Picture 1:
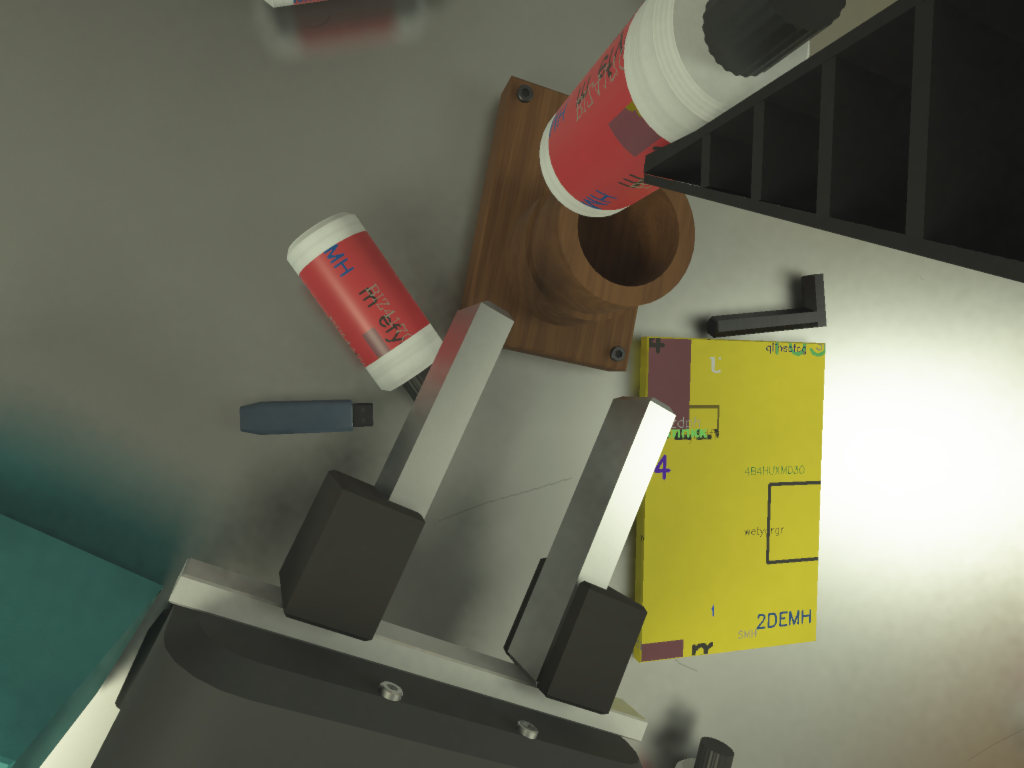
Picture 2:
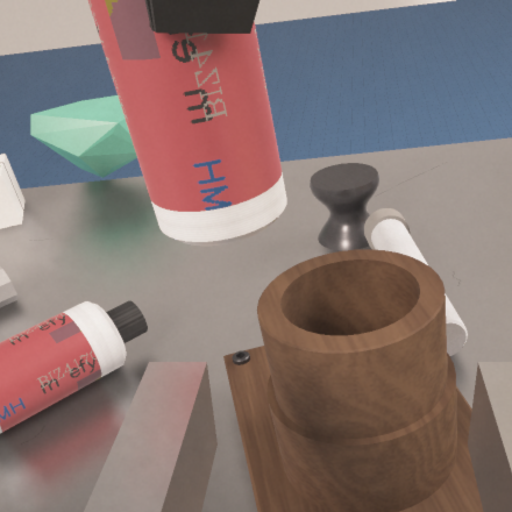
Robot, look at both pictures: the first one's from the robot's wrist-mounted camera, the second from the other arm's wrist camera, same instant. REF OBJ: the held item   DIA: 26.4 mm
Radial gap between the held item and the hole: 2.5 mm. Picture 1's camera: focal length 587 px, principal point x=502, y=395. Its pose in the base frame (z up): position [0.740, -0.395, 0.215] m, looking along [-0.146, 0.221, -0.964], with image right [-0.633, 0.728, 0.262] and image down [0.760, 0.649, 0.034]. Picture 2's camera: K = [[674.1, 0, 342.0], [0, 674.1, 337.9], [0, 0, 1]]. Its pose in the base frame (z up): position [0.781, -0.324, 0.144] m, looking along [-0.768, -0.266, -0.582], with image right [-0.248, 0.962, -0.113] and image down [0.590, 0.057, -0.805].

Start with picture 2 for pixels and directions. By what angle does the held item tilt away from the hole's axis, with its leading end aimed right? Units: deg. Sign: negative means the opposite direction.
1
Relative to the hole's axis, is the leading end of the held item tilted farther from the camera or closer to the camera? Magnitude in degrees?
1 degree farther
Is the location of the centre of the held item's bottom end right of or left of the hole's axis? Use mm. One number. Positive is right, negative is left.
-23
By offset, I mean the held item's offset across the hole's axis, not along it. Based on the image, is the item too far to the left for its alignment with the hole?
Yes
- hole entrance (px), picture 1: x=629, y=230
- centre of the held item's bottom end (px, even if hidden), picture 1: x=590, y=162
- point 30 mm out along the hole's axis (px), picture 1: x=690, y=199
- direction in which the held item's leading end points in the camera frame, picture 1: [-0.25, -0.04, 0.97]
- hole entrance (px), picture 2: x=349, y=294
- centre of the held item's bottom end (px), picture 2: x=225, y=219
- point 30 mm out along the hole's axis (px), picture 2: x=333, y=167
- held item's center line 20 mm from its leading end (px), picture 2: x=201, y=123
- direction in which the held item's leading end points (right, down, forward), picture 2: [0.12, 0.80, 0.59]
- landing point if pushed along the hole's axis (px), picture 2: x=246, y=307
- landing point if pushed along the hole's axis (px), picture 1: x=557, y=190
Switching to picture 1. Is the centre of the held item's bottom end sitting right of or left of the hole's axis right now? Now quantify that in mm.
22 mm left
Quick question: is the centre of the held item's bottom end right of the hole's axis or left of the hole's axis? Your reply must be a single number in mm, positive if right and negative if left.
-22
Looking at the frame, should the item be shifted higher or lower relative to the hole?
Lower
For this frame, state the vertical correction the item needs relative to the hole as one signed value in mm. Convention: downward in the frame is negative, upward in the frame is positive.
-9 mm
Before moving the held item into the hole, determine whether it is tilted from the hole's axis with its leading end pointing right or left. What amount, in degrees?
1 degree right
